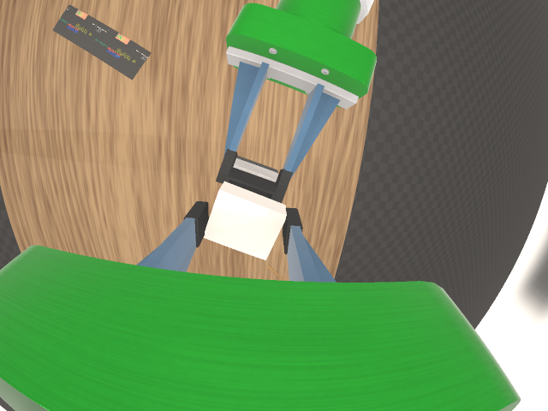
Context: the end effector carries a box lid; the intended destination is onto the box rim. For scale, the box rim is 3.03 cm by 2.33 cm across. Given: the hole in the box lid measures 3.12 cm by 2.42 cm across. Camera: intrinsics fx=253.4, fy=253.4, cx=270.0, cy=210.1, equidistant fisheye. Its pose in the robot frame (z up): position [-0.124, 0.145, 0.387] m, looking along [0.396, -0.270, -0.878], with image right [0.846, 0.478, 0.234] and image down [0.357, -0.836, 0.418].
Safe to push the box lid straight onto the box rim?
Not yet. Shift the box lid 2.0 mm left. Then push it straight on.
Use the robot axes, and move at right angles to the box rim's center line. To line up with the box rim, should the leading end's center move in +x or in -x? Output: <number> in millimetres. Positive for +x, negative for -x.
-1.8
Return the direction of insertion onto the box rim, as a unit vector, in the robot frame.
[0.23, 0.06, -0.97]
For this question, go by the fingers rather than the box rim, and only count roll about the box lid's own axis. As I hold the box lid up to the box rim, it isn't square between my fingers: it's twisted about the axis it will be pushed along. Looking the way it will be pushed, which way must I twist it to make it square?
Counterclockwise
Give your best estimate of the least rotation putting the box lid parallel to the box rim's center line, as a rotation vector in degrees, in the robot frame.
[0, 0, 0]
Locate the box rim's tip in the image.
[245, 202]
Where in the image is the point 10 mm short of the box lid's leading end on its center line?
[244, 223]
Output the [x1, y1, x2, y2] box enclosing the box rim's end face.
[216, 176, 276, 227]
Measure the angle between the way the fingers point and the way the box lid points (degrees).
0.0°
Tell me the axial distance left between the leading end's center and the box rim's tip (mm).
18.6 mm
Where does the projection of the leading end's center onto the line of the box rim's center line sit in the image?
[242, 214]
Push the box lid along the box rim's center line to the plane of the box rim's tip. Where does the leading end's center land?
[248, 202]
